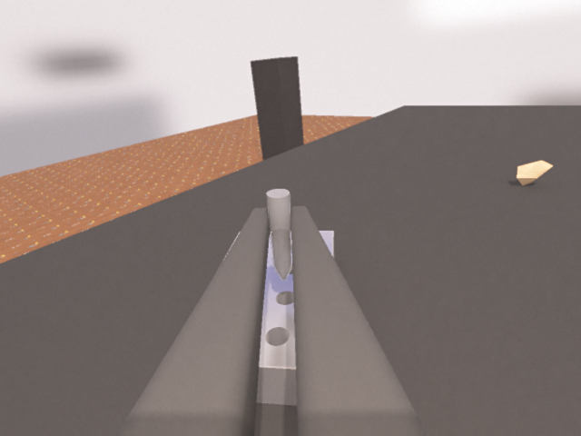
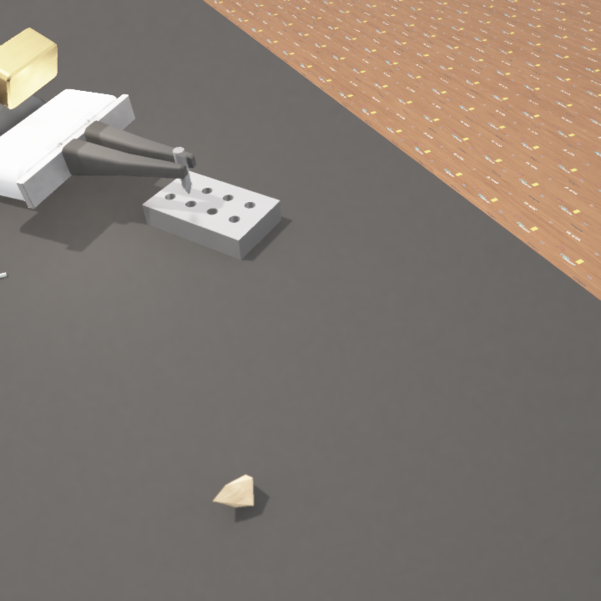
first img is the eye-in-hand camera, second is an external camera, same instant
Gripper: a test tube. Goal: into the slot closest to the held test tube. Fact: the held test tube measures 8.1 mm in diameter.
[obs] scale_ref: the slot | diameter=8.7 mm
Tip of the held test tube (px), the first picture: (283, 279)
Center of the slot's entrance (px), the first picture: (285, 297)
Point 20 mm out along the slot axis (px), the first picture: (281, 257)
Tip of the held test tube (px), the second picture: (189, 193)
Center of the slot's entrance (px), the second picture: (191, 203)
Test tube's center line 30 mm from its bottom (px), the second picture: (180, 159)
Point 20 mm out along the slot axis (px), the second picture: (186, 181)
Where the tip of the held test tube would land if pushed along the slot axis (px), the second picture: (191, 203)
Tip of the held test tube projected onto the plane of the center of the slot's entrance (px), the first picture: (285, 297)
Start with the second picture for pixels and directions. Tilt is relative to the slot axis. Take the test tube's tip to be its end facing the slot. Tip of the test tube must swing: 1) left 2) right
1
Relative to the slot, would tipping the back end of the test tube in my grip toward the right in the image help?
Yes
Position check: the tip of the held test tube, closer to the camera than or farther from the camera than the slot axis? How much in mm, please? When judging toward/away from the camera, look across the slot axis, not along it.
Closer, 0.1 mm
